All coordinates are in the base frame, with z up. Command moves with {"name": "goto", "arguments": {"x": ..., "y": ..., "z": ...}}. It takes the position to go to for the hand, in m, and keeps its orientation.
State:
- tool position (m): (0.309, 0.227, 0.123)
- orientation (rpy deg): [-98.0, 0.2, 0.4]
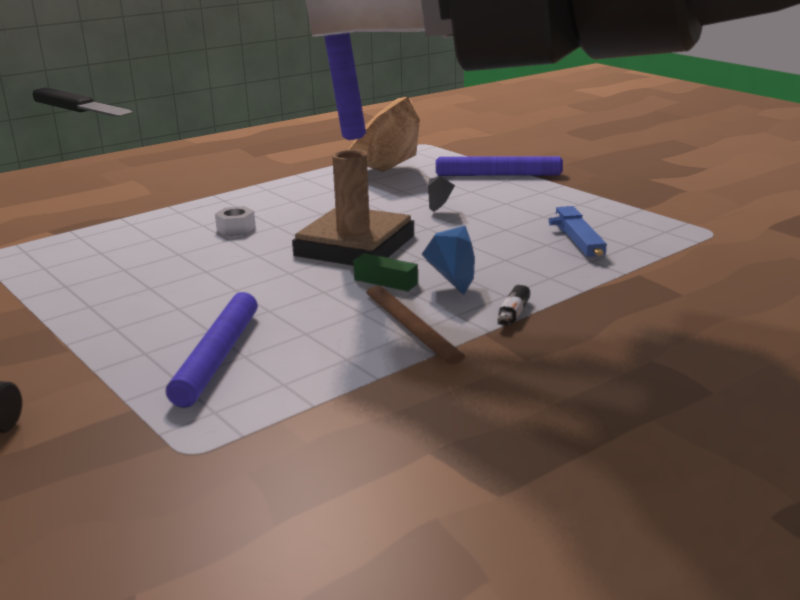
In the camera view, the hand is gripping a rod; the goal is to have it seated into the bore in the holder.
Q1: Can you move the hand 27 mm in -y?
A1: {"name": "goto", "arguments": {"x": 0.309, "y": 0.200, "z": 0.123}}
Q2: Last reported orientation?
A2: [-98.0, 0.2, 0.4]
